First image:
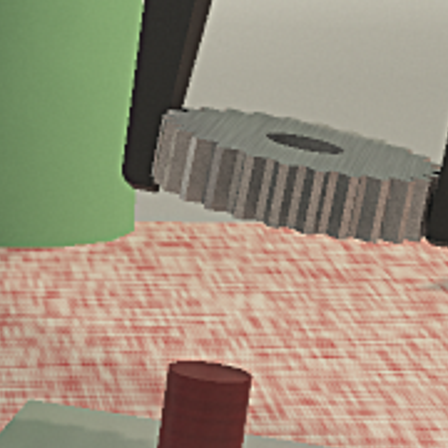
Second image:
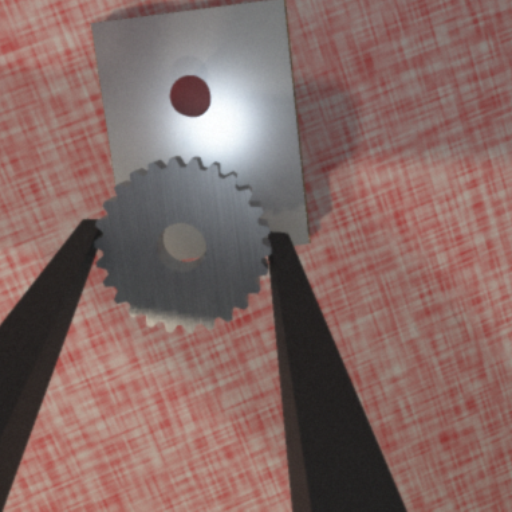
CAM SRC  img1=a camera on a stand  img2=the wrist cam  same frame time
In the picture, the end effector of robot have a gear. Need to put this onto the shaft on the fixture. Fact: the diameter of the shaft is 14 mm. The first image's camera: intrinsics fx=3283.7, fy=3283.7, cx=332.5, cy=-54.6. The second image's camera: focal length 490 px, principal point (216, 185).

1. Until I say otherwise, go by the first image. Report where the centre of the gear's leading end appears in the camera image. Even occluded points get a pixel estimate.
(292, 203)
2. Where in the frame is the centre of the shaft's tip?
(210, 371)
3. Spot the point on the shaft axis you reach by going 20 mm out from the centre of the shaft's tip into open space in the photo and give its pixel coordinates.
(226, 251)
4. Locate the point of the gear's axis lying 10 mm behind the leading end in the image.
(303, 148)
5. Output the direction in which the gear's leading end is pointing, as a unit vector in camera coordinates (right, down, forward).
[-0.20, 0.97, 0.11]
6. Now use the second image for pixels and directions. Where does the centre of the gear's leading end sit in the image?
(186, 238)
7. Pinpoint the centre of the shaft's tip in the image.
(190, 96)
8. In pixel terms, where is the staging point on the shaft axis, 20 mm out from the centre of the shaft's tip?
(186, 92)
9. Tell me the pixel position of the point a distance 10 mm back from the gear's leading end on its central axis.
(181, 246)
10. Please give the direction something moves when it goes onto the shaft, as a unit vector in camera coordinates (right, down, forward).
[0.00, -0.12, 0.99]
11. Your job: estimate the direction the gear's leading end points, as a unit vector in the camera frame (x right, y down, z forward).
[0.07, -0.12, 0.99]
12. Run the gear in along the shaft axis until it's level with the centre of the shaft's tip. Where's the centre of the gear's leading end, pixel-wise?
(190, 224)
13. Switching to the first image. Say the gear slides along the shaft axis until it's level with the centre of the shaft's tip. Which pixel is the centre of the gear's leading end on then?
(275, 326)
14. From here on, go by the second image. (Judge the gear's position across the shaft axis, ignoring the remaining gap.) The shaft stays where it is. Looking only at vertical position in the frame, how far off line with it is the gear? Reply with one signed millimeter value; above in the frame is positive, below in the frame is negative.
-44 mm
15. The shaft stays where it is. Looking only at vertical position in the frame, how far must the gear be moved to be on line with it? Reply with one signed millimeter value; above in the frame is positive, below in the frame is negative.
+44 mm
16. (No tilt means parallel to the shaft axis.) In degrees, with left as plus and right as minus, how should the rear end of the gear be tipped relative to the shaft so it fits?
-4°
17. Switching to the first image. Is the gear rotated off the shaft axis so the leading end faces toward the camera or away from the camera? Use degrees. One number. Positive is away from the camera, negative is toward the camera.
+1
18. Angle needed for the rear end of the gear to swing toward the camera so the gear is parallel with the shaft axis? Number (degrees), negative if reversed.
-1
